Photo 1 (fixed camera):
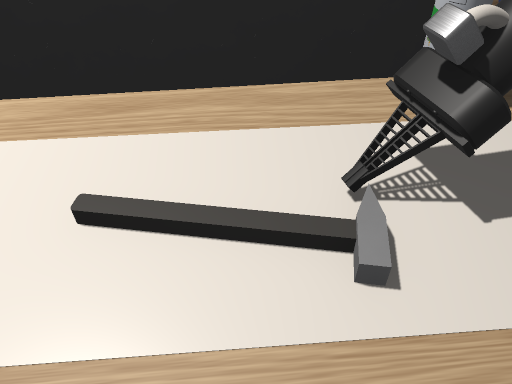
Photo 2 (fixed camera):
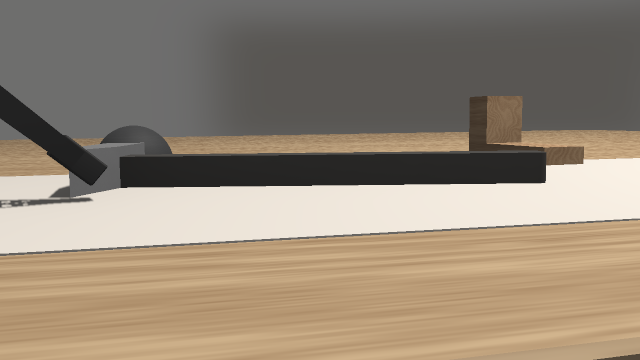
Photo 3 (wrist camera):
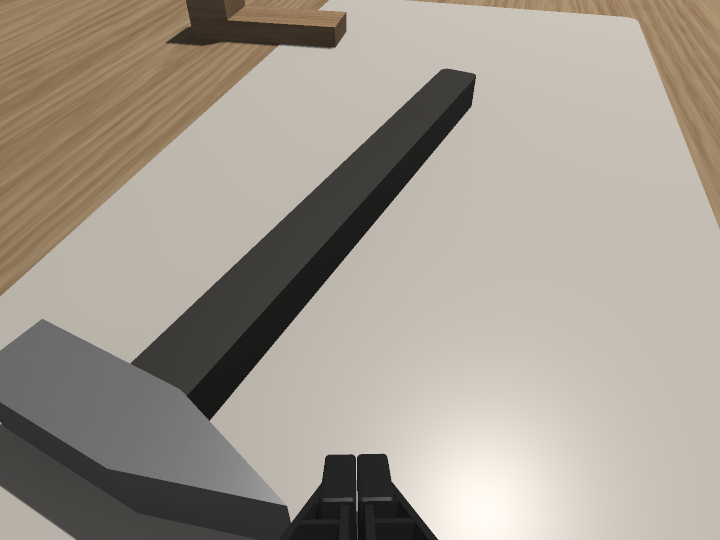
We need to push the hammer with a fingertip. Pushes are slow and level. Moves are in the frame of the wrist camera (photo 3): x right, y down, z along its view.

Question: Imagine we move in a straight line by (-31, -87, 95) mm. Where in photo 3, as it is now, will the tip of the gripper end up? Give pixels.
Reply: (283, 176)

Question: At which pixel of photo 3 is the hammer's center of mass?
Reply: (171, 373)

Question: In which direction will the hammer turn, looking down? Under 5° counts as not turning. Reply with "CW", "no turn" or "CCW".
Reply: CCW

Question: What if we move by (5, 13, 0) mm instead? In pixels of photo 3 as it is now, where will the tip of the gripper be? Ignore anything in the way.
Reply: (377, 535)

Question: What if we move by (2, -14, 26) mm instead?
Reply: (365, 392)
